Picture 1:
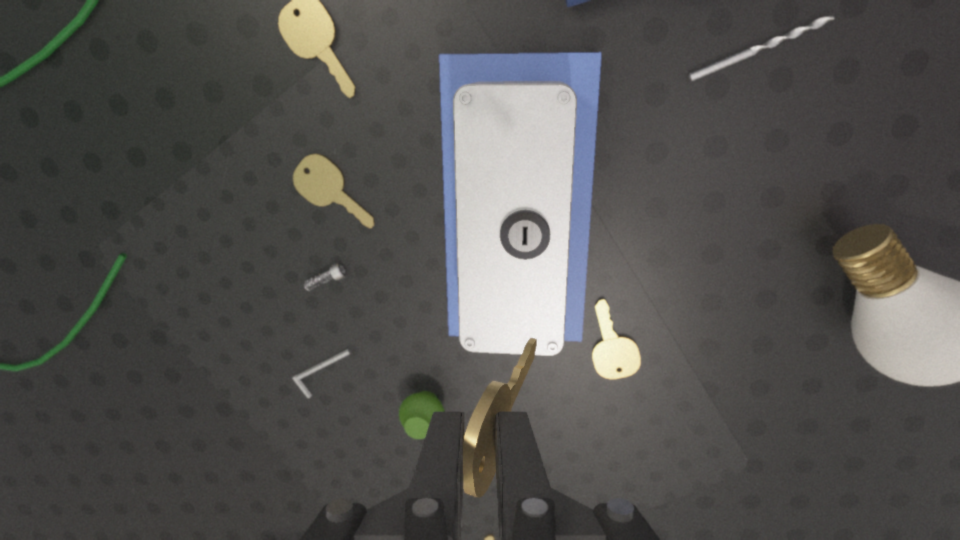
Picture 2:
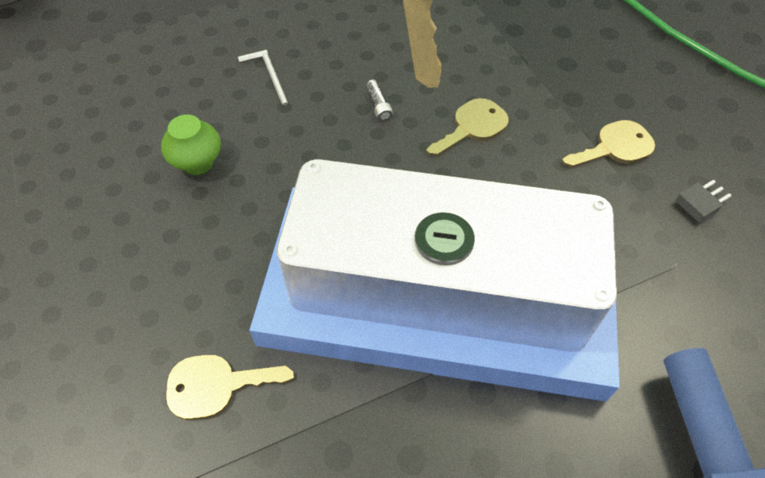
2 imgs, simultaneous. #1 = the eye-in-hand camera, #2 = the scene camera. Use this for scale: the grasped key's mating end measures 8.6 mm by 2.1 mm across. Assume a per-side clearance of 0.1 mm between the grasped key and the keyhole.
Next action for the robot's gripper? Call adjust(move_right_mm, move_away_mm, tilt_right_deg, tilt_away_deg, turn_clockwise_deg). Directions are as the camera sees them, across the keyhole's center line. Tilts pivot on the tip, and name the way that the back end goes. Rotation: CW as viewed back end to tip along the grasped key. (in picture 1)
adjust(-5.9, -9.1, 16, -15, 0)
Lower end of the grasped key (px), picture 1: (533, 341)
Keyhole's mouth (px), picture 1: (524, 236)
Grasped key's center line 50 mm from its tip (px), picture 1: (470, 474)
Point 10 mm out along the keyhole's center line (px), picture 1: (524, 243)
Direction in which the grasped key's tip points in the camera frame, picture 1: [0.38, -0.54, 0.75]
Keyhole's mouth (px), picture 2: (444, 235)
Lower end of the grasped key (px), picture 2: (433, 85)
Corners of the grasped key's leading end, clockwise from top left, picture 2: (429, 84), (439, 83), (438, 87), (428, 87)
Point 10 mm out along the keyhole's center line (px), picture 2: (447, 220)
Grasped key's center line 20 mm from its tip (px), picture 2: (423, 11)
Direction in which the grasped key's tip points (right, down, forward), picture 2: [0.18, 0.77, 0.61]
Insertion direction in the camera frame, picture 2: [0.00, 0.55, 0.84]
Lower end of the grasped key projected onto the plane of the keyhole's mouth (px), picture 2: (418, 244)
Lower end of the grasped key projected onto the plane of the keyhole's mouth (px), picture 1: (536, 256)

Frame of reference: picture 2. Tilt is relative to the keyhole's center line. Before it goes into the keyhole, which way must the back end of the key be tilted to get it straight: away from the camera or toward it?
The back end must be tilted 17° toward the camera.

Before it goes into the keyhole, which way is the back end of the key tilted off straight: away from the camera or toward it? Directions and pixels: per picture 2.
The back end is tilted 17° away from the camera.
